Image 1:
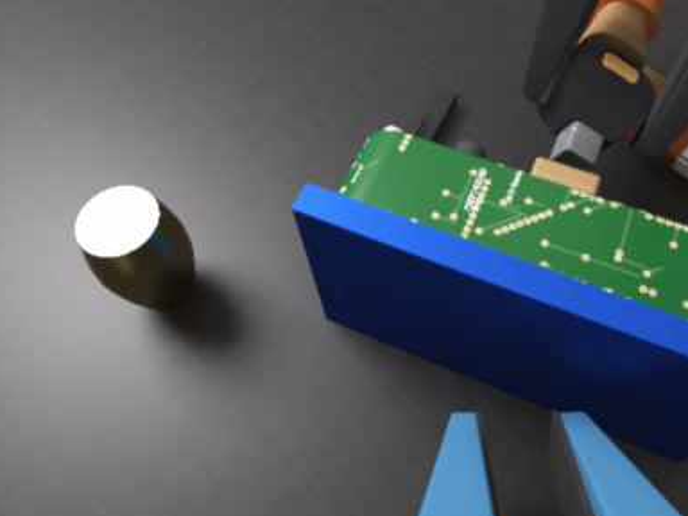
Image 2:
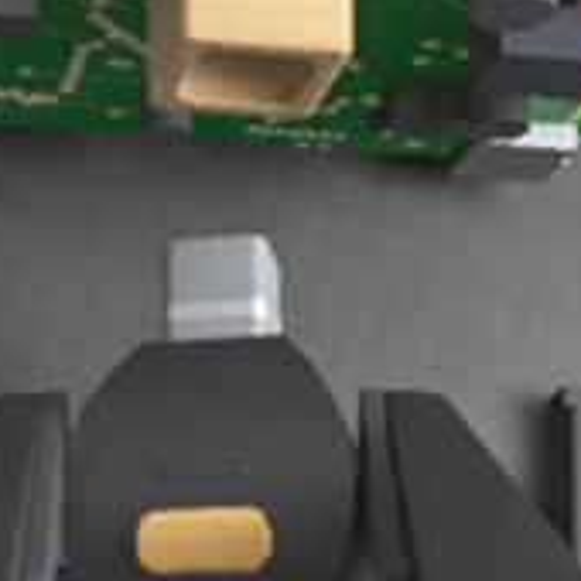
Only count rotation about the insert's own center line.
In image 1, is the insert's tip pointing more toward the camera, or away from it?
toward
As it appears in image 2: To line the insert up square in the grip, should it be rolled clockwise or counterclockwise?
clockwise
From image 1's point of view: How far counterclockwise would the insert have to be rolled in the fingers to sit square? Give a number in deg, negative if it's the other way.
11
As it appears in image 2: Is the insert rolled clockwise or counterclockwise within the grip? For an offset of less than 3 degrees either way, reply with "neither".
counterclockwise
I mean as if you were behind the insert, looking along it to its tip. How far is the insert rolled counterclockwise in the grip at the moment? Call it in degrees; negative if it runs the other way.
11
